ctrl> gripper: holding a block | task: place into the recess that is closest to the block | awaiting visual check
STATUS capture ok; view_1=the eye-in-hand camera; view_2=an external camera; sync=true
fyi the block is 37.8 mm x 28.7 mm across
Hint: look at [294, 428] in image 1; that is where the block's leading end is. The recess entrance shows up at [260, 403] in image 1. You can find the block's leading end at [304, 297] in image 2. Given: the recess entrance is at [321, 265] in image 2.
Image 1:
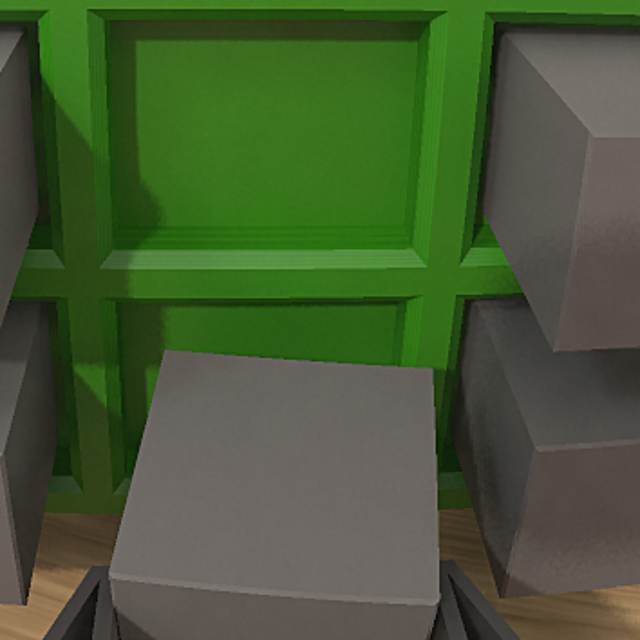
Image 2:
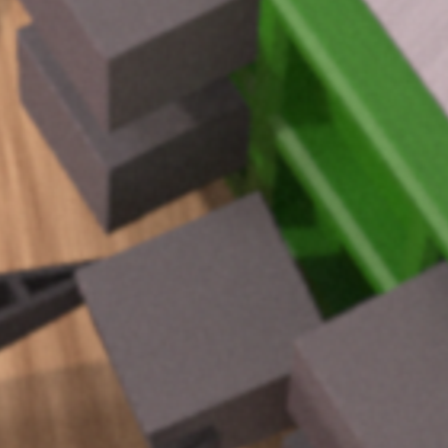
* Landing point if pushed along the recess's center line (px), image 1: [291, 400]

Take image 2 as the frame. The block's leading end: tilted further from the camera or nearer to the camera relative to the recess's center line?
Nearer

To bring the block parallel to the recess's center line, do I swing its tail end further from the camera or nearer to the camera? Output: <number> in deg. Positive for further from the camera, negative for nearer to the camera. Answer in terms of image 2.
-10
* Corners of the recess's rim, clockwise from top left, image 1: [114, 309], [409, 307], [389, 483], [124, 485]
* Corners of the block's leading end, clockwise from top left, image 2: [261, 193], [338, 349], [346, 400], [272, 249]

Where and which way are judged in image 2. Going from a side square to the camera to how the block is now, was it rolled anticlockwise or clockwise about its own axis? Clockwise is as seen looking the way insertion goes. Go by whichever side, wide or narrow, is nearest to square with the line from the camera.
Anticlockwise

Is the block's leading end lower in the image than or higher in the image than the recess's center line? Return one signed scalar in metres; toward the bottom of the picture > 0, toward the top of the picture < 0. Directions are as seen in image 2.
+0.0042

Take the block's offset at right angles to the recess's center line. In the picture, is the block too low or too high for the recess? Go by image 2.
It's too low in the picture.
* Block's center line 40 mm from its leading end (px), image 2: [120, 377]

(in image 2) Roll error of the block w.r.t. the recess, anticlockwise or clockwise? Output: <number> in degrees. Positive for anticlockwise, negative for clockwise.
0

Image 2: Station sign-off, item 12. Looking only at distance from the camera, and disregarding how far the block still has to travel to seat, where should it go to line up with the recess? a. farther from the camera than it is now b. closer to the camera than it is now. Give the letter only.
a

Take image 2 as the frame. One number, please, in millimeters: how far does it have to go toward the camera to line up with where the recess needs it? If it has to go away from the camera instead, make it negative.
-2.3 mm

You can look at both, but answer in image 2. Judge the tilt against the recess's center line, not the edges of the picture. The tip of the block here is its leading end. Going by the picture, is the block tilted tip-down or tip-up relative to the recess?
tip-down

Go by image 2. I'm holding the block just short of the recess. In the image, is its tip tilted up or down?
Down
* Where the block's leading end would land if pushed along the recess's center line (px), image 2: [334, 282]
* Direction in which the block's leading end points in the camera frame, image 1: [0.13, -0.49, 0.86]
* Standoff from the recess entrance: 0.0071 m
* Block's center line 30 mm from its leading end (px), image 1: [276, 591]
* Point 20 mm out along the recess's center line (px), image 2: [236, 309]

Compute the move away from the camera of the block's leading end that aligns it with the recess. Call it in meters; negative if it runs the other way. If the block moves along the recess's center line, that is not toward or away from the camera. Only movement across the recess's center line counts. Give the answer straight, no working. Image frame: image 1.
+0.0001
